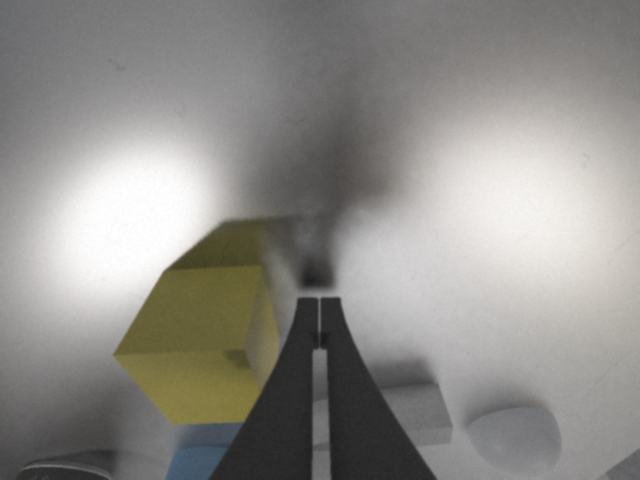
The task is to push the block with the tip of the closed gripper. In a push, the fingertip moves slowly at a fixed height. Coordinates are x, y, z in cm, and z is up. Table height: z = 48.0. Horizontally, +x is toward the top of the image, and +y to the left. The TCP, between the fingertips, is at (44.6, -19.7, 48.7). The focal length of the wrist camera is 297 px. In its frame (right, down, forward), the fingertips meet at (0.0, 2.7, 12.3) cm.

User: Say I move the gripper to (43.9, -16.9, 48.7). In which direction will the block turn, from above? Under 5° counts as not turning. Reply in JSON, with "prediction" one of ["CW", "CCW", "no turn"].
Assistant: {"prediction": "no turn"}

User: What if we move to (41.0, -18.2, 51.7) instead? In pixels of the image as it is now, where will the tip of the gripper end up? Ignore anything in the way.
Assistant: (284, 423)

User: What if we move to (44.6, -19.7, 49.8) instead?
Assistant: (319, 328)

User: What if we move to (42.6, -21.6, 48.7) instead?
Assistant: (362, 335)

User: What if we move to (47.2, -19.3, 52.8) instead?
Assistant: (308, 366)
